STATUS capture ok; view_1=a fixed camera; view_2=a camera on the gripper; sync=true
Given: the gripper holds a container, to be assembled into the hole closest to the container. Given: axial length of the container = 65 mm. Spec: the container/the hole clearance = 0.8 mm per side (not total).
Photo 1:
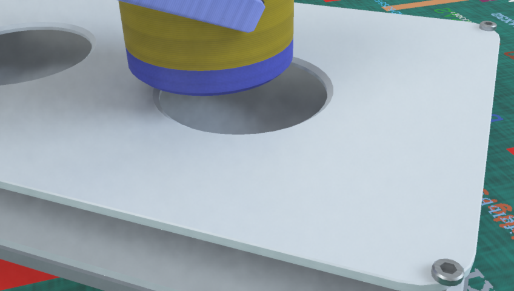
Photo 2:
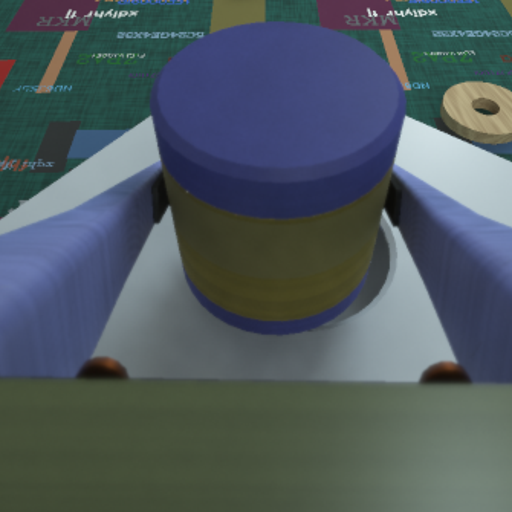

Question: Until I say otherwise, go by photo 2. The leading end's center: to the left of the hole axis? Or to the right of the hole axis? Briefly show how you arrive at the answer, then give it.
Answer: Leading end at [275, 252], hole at [302, 244]
Gap along the axis ≈ 7.9 mm
Pushed straight in, it lands at [275, 266]
Its miss has a component of 25.3 px to the left
Scale that way ≈ 3.01 px/mm
Offset = 25.3 / 3.01 = 8.4 mm
Answer: Left

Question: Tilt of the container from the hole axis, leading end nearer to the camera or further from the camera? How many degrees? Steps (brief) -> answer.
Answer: Leading end at [275, 252]
50 mm back along its center line: [277, 133]
If it were straight, that would be at [277, 133]
The difference has a component of 0.0 px further from the camera
At about 2.68 px/mm, that's 0.0 / 2.68 = 0.0 mm
Its top leans asin(0.0 / 50) = 0° that way
Answer: 0°

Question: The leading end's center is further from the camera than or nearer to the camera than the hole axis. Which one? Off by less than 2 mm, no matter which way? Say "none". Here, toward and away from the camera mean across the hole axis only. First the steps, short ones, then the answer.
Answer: Photo 2: leading end at [275, 252], hole at [302, 244]
Photo 1: leading end at [211, 60], hole at [243, 87]
Let g be the gap along the axis, d the offset away from photo 2's camera, and s the offset to the right in photo 2
s ≈ -8.4 mm
In photo 2 it looks -3.3 mm out along the axis: 0.6 g + 0.8 d + 0.03 s = -3.3
In photo 1 it looks 10.0 mm out along the axis: 0.89 g + 0.08 d - 0.45 s = 10.0
Solving: g = 7.9 mm, d = -9.7 mm
Answer: Nearer
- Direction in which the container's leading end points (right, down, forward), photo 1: [0.02, 0.84, 0.54]
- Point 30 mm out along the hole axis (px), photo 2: [306, 183]
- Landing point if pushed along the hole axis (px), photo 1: [212, 80]

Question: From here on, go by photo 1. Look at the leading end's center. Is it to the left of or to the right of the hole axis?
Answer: Left

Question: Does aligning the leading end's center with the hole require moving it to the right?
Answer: Yes

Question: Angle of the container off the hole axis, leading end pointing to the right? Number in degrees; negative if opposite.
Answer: 0

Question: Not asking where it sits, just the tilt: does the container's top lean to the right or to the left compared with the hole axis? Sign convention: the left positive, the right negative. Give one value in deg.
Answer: 0
